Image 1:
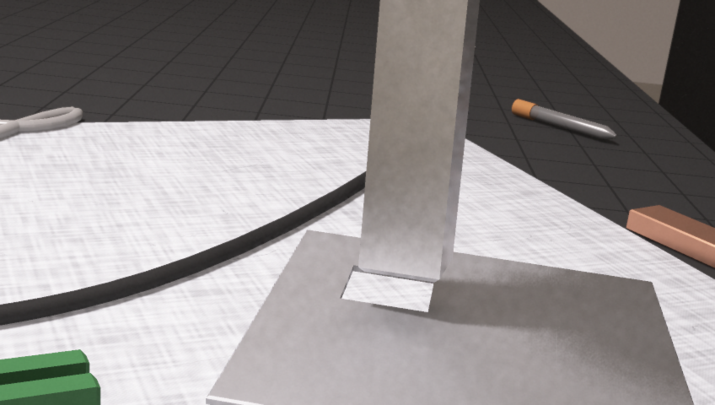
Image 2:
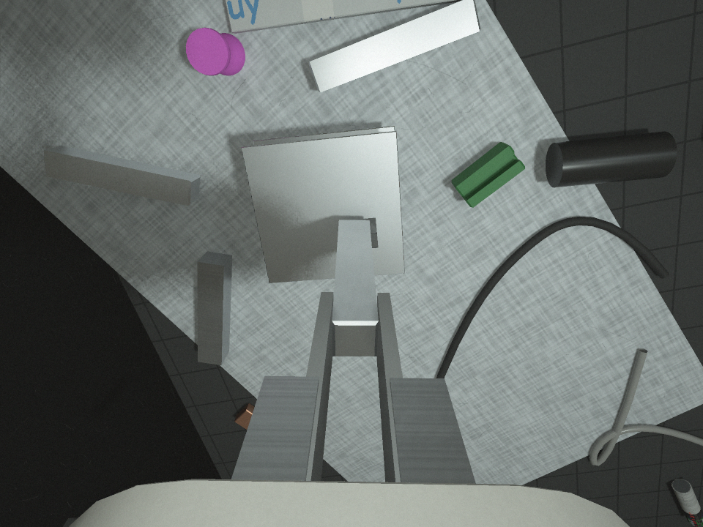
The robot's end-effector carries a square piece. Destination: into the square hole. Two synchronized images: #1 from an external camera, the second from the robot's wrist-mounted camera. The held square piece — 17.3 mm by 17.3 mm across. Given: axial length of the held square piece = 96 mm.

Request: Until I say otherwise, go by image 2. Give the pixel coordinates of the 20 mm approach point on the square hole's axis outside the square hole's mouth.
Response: (359, 246)
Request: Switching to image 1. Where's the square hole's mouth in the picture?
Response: (389, 287)
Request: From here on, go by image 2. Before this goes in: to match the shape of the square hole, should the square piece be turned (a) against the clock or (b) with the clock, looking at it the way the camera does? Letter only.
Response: a
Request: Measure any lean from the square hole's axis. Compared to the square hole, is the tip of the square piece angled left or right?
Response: Left.
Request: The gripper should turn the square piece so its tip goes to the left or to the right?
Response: So the tip goes to the right.
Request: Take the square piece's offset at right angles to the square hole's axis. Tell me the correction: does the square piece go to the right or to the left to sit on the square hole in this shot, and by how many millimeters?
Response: To the right, 4.1 millimeters
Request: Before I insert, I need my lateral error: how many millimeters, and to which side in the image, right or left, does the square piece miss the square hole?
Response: 4.1 mm, left
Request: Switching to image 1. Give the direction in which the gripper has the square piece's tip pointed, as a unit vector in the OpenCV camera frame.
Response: [-0.08, 0.97, 0.23]
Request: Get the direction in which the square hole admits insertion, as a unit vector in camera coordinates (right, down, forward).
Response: [-0.10, 0.94, 0.33]
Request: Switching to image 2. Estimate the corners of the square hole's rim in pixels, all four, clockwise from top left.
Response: (343, 220), (375, 217), (378, 247), (346, 250)
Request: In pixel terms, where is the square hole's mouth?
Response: (361, 234)
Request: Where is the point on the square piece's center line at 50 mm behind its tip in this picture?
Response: (354, 278)
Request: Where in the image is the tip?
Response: (354, 233)
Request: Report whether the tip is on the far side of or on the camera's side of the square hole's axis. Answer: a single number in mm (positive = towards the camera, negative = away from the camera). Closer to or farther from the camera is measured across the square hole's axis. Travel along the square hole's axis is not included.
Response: 2.9
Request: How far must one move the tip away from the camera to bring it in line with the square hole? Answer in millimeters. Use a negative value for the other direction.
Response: 2.9
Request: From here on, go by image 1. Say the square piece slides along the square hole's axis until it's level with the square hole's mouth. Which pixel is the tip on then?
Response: (402, 296)
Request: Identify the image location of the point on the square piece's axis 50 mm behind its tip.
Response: (428, 33)
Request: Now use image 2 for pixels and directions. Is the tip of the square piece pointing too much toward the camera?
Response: Yes
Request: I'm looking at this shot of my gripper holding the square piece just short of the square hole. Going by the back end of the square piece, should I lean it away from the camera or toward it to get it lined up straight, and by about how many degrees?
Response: Toward the camera, 5°
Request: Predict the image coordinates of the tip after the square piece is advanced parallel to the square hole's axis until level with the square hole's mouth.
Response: (354, 229)
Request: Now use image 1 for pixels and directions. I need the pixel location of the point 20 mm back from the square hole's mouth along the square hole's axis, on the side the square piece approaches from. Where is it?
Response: (399, 203)
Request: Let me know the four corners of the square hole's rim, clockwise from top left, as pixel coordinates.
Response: (353, 265), (434, 277), (427, 312), (339, 298)
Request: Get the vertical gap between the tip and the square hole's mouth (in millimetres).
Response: 7.0 mm
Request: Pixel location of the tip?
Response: (406, 267)
